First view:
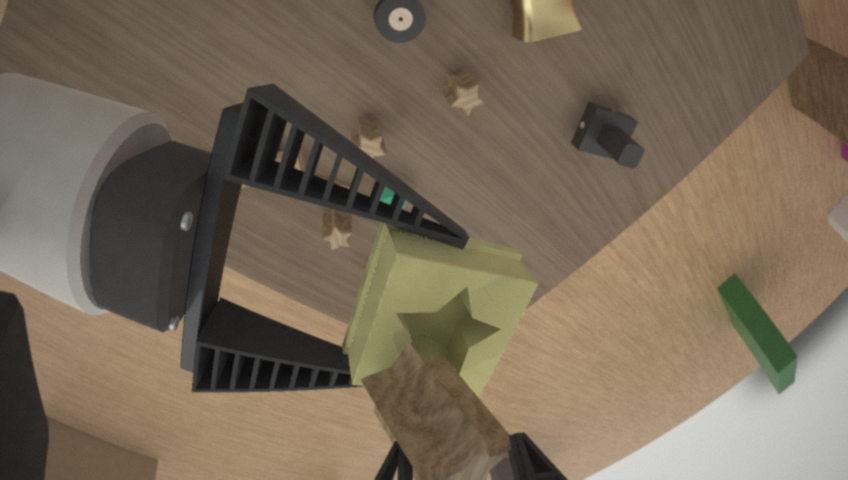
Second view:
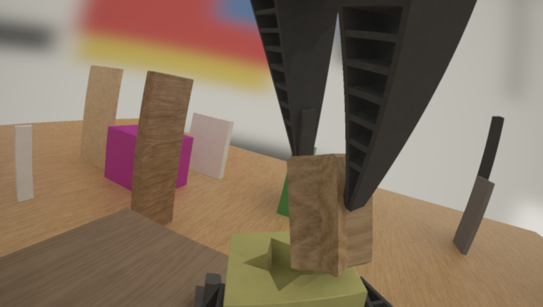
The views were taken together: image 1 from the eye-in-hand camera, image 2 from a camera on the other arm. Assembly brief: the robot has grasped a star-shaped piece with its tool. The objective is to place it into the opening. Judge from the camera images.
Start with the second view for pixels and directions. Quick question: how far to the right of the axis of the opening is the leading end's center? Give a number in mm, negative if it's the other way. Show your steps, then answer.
Leading end at (330, 263), opening at (289, 260)
Gap along the axis ≈ 5.0 mm
Pushed straight in, it lands at (329, 273)
Its miss has a component of 41.0 px to the right
Scale that way ≈ 2.55 px/mm
Offset = 41.0 / 2.55 = 16.1 mm
Answer: 16.1
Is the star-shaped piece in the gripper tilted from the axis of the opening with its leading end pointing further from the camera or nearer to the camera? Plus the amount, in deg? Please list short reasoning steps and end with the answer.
If it were straight, the star-shaped piece would be seen about 52° from end-on
It's seen about 69° from end-on
Its back end leans 69 - 52 = 17° further from the camera, so its leading end points nearer to the camera
Answer: nearer, 17 deg
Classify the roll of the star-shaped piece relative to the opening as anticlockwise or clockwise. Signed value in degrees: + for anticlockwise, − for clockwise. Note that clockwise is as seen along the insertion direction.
12
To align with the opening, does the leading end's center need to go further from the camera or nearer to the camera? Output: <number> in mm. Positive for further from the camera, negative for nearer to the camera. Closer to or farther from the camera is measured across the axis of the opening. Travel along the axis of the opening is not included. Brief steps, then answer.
The second view: leading end at (330, 263), opening at (289, 260)
The first view: leading end at (401, 376), opening at (444, 337)
Let g be the gap along the axis, d the offset away from the second view's camera, and s the offset to the right in the second view
s ≈ 16.0 mm
In the second view it looks -1.6 mm out along the axis: 0.8 g + 0.6 d - 0.05 s = -1.6
In the first view it looks -17.5 mm across the axis (right is positive): 0.62 d - 0.79 s = -17.5
Solving: g = 4.9 mm, d = -7.8 mm
Answer: 7.8
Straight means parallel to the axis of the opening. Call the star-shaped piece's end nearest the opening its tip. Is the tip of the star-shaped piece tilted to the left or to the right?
The tip is tilted to the right.
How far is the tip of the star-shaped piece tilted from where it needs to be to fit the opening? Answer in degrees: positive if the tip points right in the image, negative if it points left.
+4°
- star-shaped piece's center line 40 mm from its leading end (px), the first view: (471, 474)
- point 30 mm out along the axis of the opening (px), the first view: (474, 404)
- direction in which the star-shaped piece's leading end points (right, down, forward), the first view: [-0.49, -0.46, 0.75]
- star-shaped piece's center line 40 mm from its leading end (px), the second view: (327, 155)
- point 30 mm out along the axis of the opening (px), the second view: (289, 193)
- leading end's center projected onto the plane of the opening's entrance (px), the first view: (398, 365)
